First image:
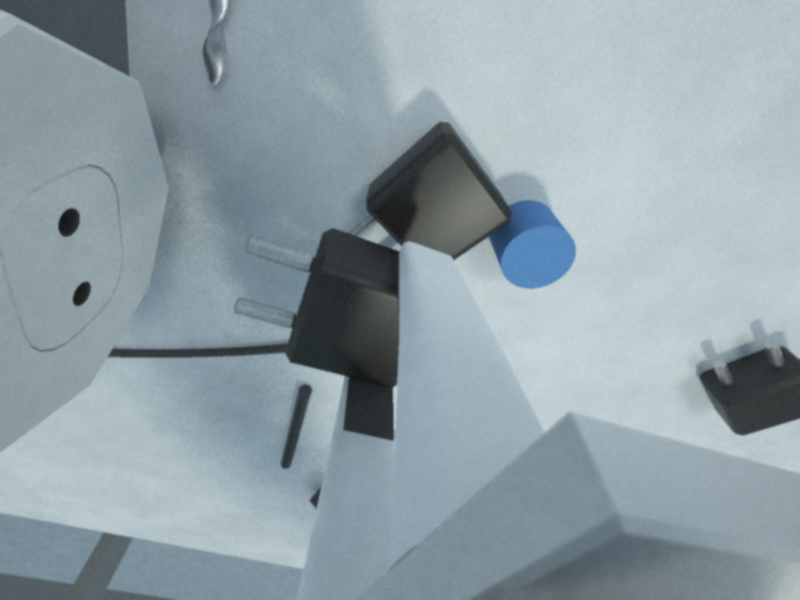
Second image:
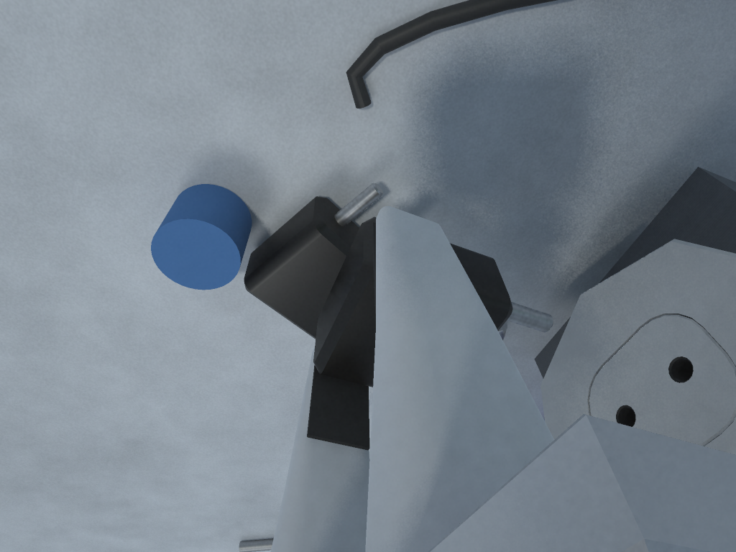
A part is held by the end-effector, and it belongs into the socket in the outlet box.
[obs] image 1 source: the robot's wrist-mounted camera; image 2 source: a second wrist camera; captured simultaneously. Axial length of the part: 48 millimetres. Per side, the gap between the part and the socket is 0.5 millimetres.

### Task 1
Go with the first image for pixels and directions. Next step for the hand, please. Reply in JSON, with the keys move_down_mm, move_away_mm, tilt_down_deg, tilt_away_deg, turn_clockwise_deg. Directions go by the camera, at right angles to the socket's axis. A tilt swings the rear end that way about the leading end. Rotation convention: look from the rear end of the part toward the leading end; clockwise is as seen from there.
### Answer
{"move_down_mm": 7.0, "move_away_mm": -4.2, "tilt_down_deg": 0, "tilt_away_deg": -2, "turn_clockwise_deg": -1}
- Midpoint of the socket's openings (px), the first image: (76, 260)
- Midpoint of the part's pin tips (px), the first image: (241, 276)
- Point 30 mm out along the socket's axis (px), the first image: (220, 301)
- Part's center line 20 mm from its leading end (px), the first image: (321, 300)
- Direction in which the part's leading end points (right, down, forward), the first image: [-0.93, -0.29, -0.24]
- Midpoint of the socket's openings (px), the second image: (651, 394)
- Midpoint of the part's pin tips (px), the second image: (524, 350)
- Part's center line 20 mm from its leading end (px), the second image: (451, 328)
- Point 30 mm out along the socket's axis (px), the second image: (548, 370)
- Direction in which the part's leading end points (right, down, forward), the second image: [0.93, 0.29, 0.24]
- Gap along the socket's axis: 31.8 mm
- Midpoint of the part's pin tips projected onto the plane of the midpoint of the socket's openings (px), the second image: (628, 376)
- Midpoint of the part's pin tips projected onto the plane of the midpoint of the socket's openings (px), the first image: (98, 233)
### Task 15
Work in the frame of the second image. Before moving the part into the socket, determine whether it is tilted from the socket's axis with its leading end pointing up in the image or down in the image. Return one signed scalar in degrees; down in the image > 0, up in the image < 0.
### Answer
+2
